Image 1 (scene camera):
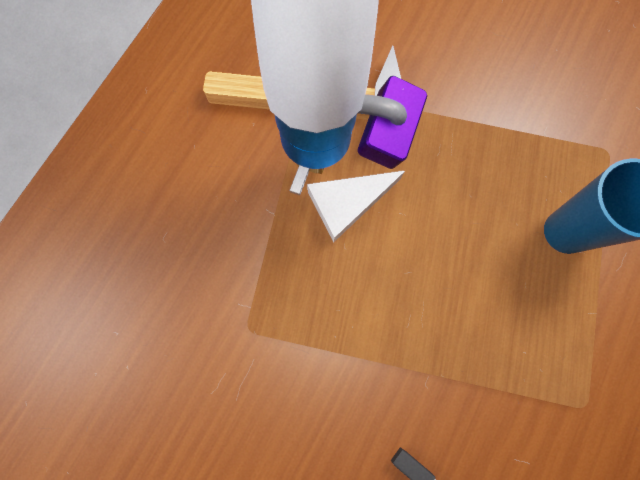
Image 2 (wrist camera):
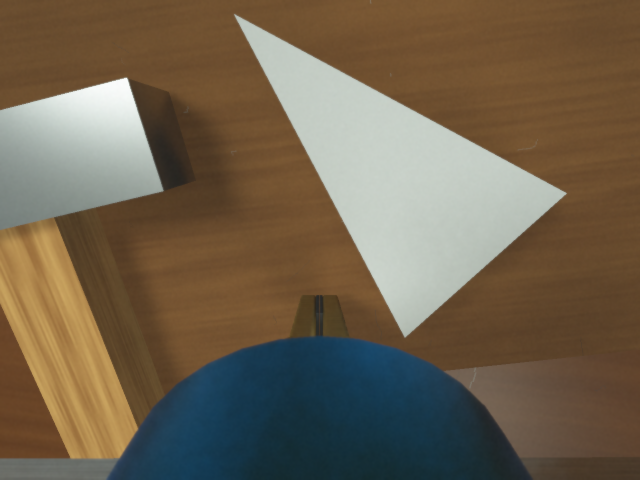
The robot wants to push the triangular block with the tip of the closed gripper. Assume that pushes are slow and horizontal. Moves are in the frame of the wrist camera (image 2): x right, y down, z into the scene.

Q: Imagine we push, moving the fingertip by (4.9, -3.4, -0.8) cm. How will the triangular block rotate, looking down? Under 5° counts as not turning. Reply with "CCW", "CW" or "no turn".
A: CCW

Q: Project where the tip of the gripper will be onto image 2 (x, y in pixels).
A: (476, 216)

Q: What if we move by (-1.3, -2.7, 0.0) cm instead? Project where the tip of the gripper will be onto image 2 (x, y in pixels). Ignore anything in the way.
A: (280, 237)
